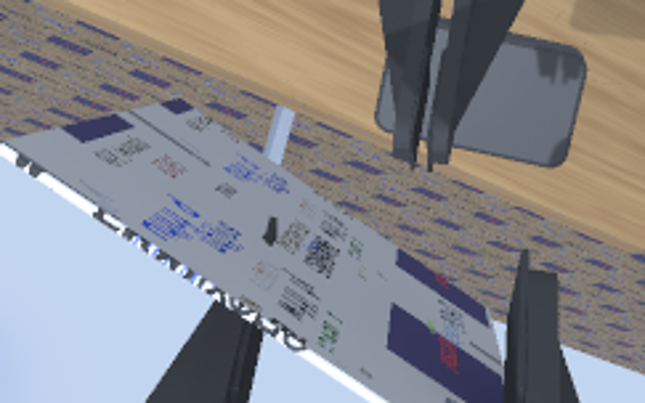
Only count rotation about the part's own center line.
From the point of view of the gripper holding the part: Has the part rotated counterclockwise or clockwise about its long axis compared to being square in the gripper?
Clockwise
